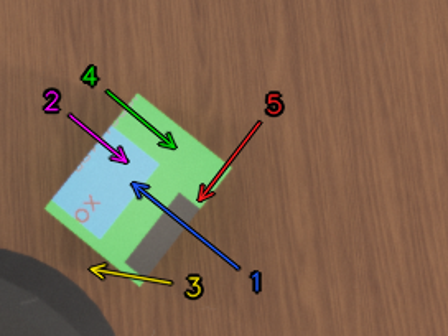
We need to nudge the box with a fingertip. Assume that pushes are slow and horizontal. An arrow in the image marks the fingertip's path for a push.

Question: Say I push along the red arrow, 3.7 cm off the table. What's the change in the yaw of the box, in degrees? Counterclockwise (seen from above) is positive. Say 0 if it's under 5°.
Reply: -22
